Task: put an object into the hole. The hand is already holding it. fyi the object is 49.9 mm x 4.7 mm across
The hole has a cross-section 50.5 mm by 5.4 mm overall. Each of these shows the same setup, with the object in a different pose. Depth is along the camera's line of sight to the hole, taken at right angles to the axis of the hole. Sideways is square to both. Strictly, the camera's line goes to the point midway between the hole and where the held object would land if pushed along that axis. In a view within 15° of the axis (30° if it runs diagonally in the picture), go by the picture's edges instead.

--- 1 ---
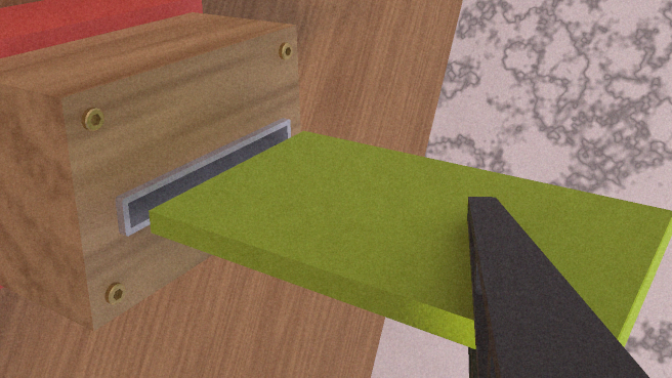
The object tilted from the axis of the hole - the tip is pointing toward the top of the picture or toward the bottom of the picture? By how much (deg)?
0 deg
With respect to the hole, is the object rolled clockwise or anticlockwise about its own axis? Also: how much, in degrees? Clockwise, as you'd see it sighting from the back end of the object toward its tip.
0 deg

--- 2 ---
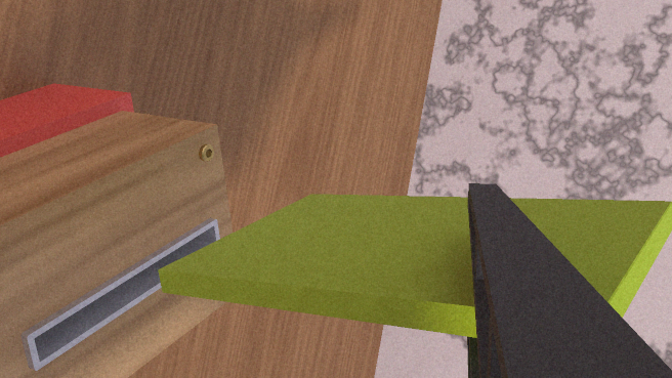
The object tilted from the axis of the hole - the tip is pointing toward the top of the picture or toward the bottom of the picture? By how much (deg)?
down, 7 deg
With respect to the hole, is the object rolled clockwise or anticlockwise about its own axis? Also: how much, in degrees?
clockwise, 6 deg

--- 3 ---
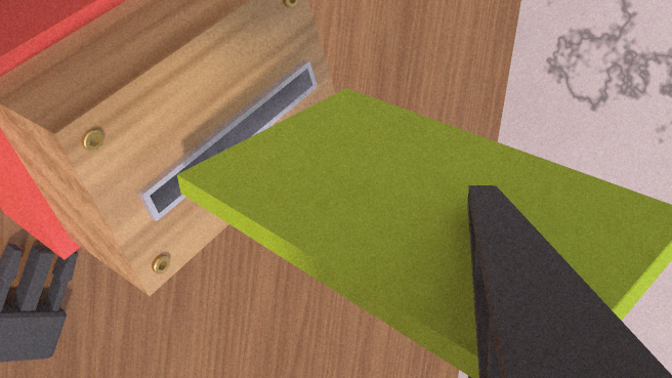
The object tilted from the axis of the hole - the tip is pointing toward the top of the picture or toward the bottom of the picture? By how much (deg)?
up, 2 deg
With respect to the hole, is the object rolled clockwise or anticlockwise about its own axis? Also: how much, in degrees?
clockwise, 12 deg

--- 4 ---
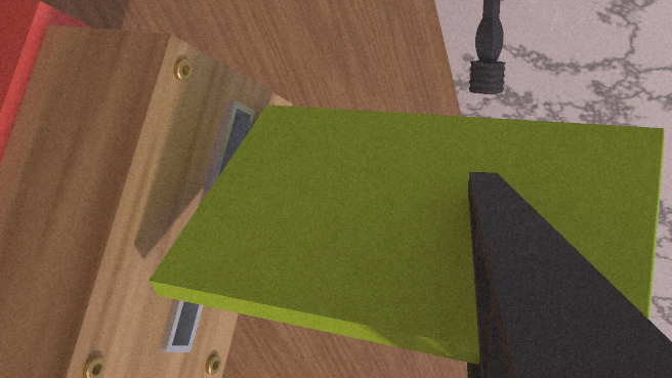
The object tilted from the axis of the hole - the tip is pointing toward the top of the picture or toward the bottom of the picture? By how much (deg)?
down, 4 deg
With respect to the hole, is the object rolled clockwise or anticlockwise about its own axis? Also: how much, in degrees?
clockwise, 33 deg

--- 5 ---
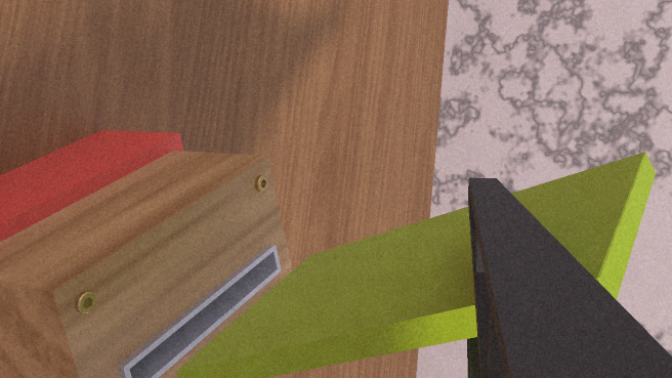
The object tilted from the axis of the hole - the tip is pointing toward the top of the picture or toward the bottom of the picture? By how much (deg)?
down, 18 deg
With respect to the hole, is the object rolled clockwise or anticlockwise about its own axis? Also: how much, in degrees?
clockwise, 3 deg
